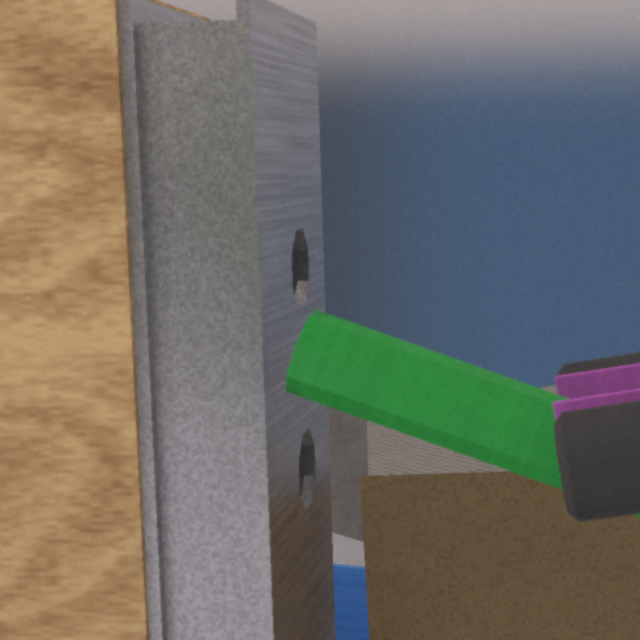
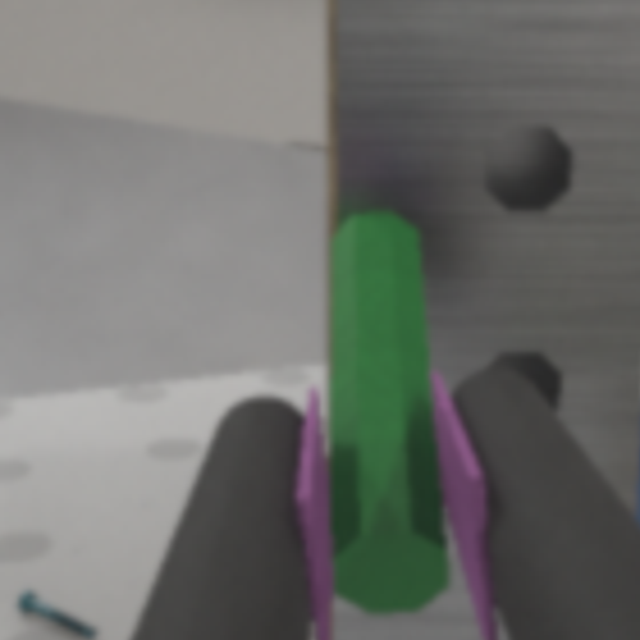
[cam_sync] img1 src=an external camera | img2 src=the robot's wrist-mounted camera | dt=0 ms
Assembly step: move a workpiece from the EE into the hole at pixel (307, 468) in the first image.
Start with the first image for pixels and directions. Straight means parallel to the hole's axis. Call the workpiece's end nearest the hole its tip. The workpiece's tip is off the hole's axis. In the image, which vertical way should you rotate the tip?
Down
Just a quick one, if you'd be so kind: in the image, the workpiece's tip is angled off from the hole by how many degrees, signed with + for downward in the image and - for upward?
-19.5°
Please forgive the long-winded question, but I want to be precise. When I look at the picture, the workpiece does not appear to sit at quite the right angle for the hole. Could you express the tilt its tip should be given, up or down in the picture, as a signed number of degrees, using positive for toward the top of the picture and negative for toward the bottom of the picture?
-19.5°
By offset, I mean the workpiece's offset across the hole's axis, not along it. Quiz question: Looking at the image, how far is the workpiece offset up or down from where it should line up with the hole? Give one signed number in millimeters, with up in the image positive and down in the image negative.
+17.8 mm
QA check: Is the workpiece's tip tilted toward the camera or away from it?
The tip is tilted 3.8° toward the camera.
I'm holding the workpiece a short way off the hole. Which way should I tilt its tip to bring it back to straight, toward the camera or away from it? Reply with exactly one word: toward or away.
away
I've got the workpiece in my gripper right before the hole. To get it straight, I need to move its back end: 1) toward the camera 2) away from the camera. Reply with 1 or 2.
1
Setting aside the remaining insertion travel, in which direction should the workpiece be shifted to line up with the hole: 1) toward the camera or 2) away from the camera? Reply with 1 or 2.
2
